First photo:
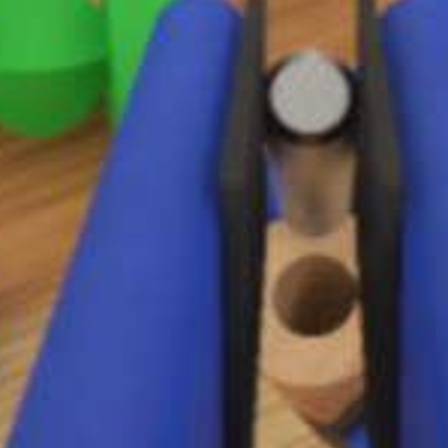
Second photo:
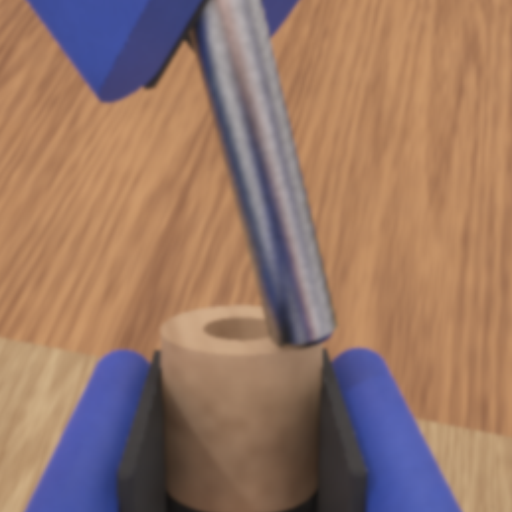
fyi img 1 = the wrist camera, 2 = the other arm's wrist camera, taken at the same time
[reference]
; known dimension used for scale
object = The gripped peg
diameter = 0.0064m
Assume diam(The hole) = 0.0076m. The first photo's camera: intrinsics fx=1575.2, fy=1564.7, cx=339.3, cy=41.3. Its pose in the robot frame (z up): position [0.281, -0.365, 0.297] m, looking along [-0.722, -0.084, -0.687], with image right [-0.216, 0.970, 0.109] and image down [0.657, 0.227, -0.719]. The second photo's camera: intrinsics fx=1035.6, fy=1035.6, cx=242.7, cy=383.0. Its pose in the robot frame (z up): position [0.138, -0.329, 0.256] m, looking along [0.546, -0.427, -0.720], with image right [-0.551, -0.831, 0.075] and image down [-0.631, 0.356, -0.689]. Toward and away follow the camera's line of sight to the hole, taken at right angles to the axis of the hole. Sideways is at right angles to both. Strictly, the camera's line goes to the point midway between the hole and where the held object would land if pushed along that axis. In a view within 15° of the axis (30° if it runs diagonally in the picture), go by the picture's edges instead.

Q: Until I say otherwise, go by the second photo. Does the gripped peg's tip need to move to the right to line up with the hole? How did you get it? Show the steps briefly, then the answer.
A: Tip at (306, 339), hole at (241, 328)
Gap along the axis ≈ 0.7 mm
Pushed straight in, it lands at (306, 347)
Its miss has a component of 64.4 px to the right
Scale that way ≈ 10.53 px/mm
Offset = 64.4 / 10.53 = 6.1 mm
Answer: No

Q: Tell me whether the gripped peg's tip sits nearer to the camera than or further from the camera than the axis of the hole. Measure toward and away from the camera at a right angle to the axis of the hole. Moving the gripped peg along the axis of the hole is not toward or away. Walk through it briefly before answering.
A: The second photo: tip at (306, 339), hole at (241, 328)
The first photo: tip at (313, 204), hole at (314, 295)
Let g be the gap along the axis, d the offset away from the second photo's camera, and s the offset to the right in the second photo
s ≈ 6.1 mm
In the second photo it looks -1.0 mm out along the axis: 0.95 g + 0.3 d - 0.01 s = -1.0
In the first photo it looks 4.4 mm across the axis (right is positive): -0.99 d - 0.17 s = 4.4
Solving: g = 0.7 mm, d = -5.5 mm
Answer: Nearer

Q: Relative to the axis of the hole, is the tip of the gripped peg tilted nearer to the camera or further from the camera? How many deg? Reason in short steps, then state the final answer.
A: If it were straight, the gripped peg would be seen about 72° from end-on
It's seen about 72° from end-on
Its rear end leans 72 - 72 = 0°
Answer: 0°
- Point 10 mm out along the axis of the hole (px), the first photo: (292, 261)
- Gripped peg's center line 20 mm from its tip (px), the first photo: (312, 162)
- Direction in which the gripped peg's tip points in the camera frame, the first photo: [-0.01, 0.26, 0.97]
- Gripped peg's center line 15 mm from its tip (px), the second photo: (266, 181)
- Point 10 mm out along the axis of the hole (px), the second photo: (241, 227)
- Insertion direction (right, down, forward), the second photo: [0.00, 0.94, 0.35]
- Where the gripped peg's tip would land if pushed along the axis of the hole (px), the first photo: (315, 206)

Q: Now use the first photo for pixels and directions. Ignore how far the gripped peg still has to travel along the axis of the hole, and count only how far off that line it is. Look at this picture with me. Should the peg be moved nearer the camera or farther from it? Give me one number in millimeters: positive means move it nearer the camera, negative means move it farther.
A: +7.1 mm
